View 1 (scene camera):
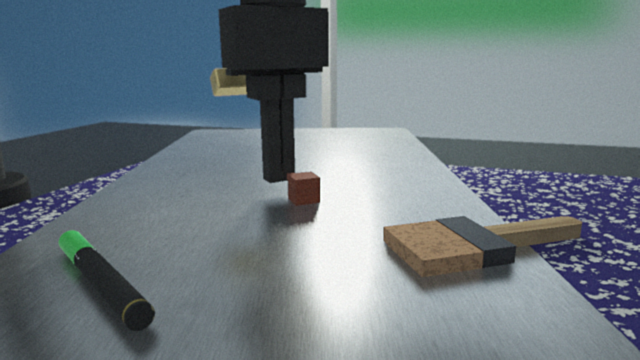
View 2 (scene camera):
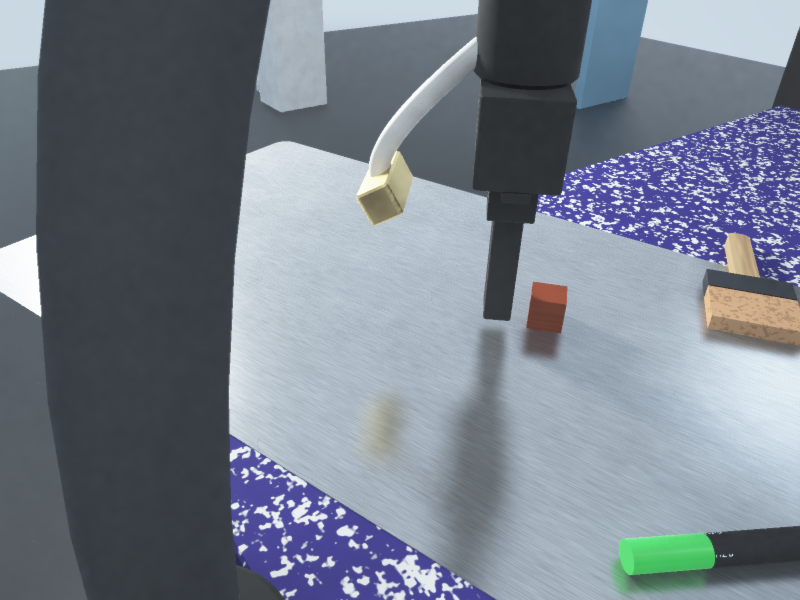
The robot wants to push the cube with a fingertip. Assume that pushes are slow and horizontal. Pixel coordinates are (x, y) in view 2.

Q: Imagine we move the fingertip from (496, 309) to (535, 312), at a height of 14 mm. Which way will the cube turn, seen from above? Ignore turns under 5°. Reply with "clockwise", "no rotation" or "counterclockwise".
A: counterclockwise
